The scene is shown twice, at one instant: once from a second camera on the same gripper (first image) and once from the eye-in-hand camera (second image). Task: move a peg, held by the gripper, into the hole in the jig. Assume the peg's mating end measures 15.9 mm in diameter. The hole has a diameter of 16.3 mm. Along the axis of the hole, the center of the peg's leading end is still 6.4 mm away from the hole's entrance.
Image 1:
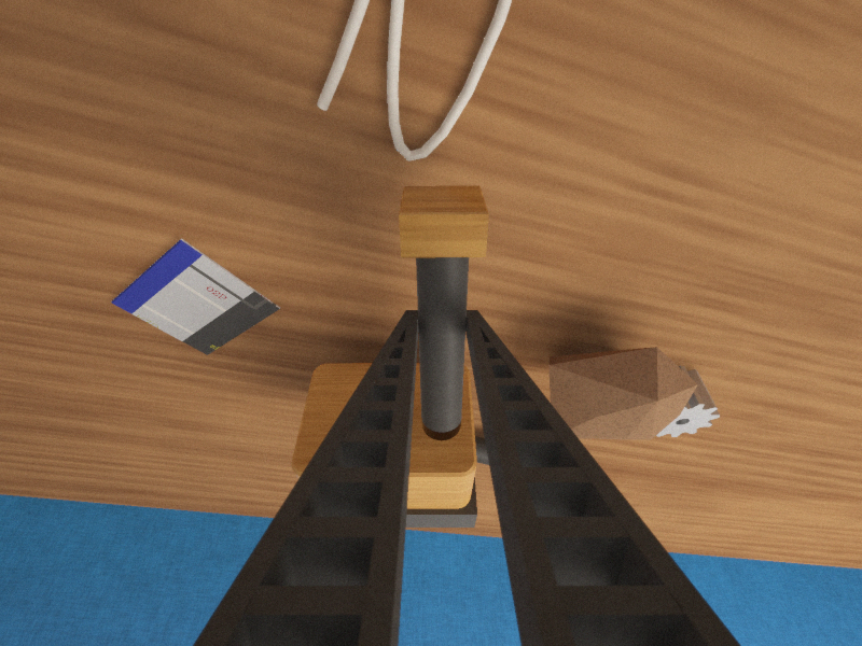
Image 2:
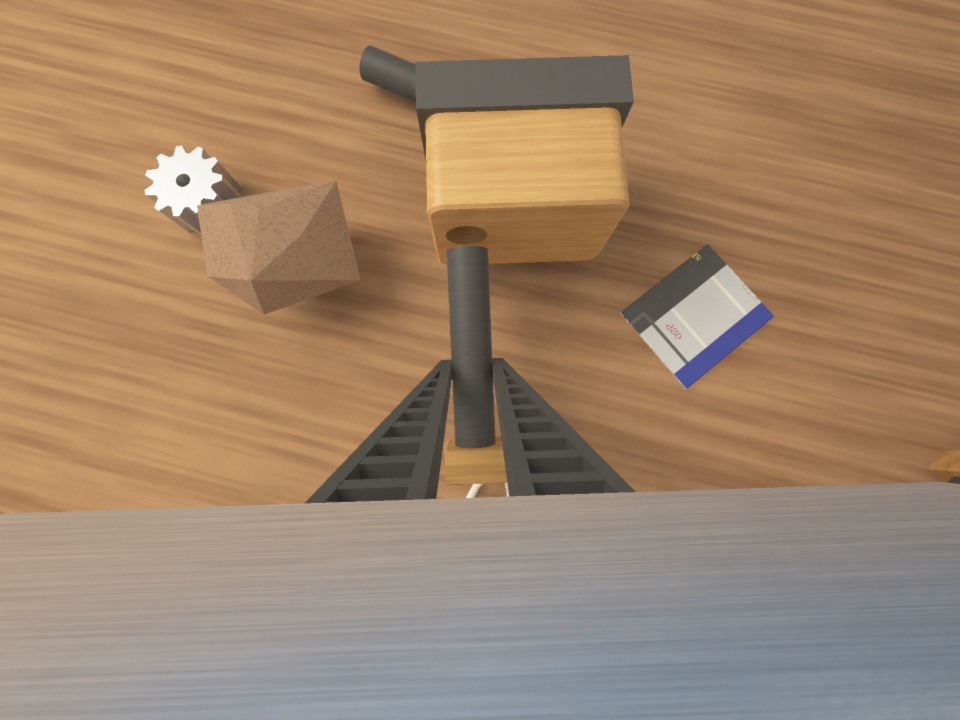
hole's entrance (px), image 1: (441, 422)
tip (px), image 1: (441, 416)
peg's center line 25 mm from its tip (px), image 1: (441, 369)
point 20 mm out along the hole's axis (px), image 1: (442, 395)
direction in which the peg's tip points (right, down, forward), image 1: [0.01, 0.82, 0.58]
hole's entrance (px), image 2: (466, 235)
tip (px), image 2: (467, 250)
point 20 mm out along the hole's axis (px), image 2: (468, 285)
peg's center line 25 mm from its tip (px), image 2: (469, 315)
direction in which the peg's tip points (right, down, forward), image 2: [-0.04, -1.00, -0.04]
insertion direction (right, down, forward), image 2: [-0.04, -0.98, 0.17]
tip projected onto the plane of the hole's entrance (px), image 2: (466, 234)
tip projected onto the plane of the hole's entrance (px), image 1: (441, 424)

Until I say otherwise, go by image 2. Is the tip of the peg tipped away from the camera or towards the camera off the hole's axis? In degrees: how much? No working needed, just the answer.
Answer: 12.3° towards

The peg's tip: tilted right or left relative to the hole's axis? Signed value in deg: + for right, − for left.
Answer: -0.5

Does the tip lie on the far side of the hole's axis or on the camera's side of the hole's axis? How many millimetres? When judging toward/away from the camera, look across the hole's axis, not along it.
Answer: 1.0 mm to the camera's side

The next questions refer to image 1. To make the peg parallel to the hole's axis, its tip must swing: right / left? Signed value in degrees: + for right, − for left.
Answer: -0.9

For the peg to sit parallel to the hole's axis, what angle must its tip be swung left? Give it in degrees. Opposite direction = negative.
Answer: 0.9
